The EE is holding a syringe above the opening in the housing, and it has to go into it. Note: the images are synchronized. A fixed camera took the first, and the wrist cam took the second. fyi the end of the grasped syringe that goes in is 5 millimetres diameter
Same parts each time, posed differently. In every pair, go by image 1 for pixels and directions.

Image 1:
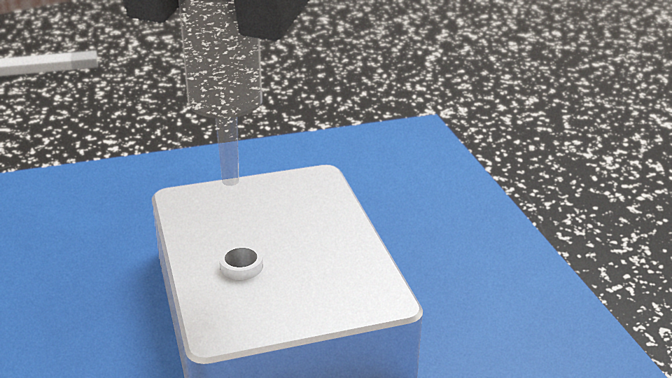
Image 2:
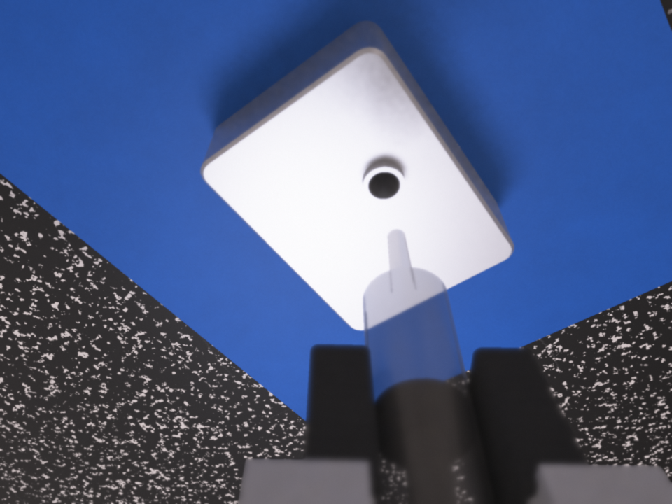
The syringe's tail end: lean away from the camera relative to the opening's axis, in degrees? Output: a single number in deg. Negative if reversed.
0
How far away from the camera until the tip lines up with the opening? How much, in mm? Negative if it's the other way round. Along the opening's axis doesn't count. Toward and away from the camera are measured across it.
0
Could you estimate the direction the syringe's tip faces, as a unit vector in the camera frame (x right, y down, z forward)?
[-0.01, 0.85, 0.53]

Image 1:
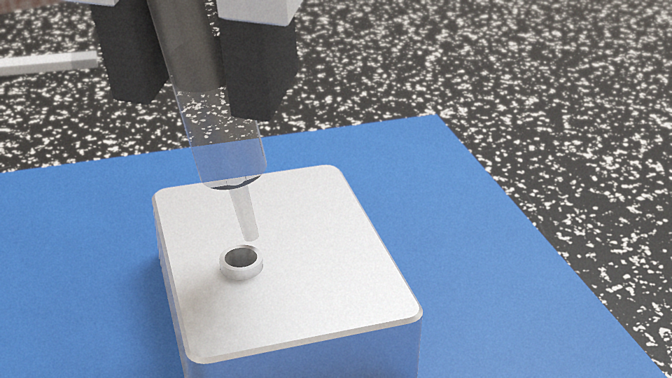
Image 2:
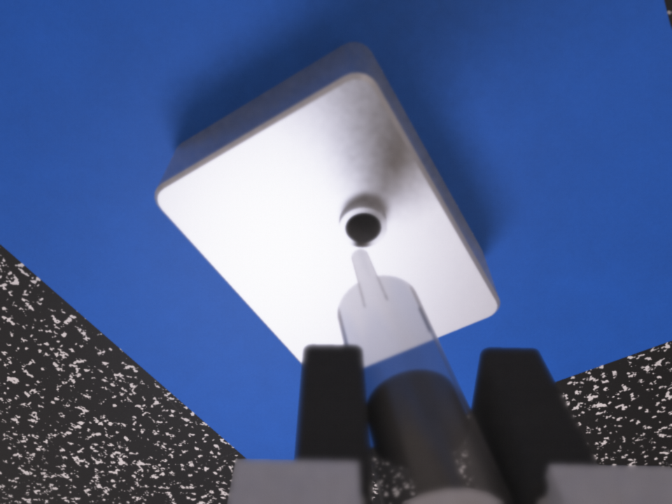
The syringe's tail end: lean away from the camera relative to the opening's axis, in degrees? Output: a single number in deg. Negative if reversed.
-3
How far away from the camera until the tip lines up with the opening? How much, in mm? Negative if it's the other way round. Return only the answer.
-6
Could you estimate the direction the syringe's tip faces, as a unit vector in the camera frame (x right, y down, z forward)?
[0.15, 0.80, 0.58]

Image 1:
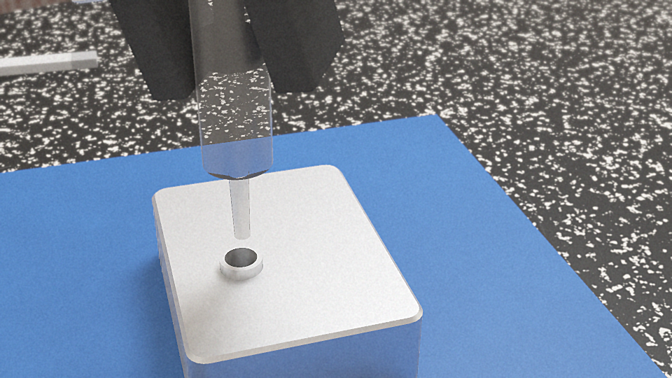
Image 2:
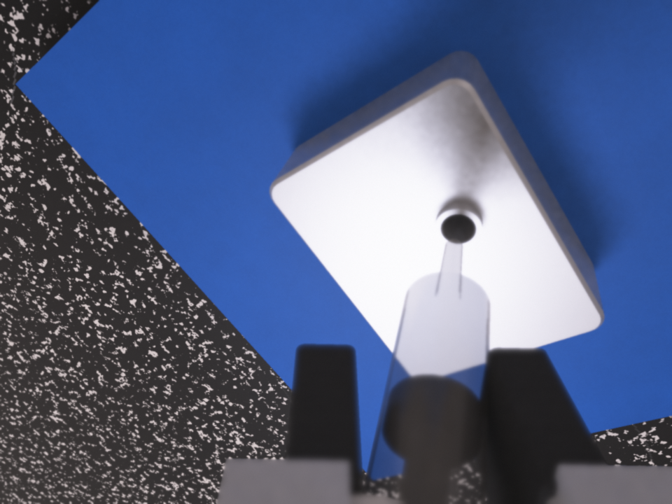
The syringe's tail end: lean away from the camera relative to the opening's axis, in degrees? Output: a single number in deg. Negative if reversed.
0
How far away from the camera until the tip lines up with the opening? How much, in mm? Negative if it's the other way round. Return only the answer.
0
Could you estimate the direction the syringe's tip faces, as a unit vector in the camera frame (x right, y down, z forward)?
[-0.01, 0.85, 0.53]
